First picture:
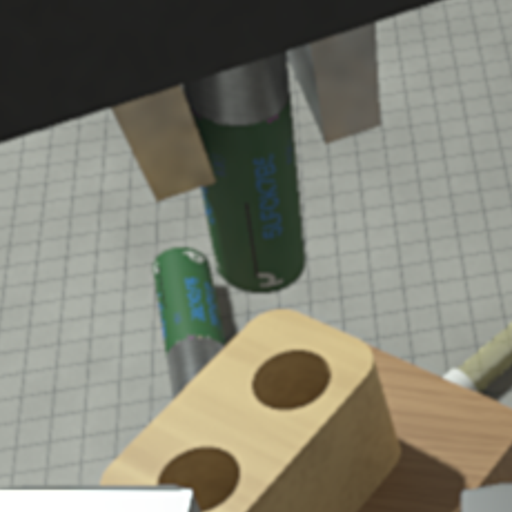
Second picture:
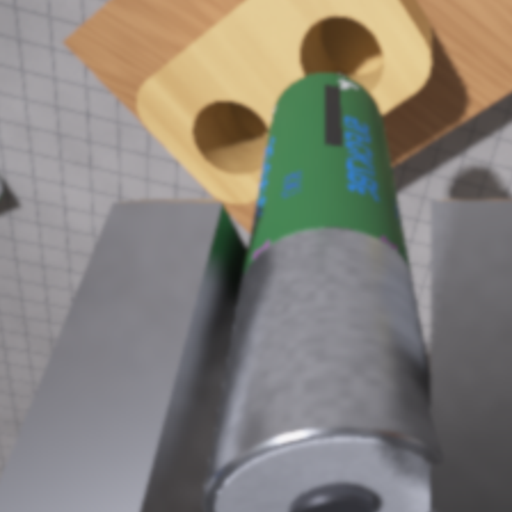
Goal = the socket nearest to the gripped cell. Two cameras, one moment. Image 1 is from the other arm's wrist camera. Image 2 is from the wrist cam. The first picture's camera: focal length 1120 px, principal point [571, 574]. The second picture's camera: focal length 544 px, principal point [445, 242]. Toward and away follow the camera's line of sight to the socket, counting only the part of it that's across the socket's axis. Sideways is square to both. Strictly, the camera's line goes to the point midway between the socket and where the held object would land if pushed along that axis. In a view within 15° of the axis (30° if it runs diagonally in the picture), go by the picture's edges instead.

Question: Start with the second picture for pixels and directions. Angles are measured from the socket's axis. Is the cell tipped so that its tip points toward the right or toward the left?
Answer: Its tip points toward the left.
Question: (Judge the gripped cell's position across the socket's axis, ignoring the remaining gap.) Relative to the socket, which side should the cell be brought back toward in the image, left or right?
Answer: Left
